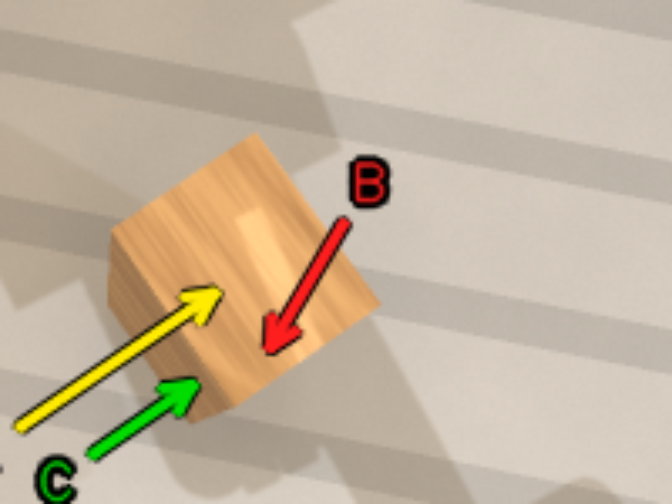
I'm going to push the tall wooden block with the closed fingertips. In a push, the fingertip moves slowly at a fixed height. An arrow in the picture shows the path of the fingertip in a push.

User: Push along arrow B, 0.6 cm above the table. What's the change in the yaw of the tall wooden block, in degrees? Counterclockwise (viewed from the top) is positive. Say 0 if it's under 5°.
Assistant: -27
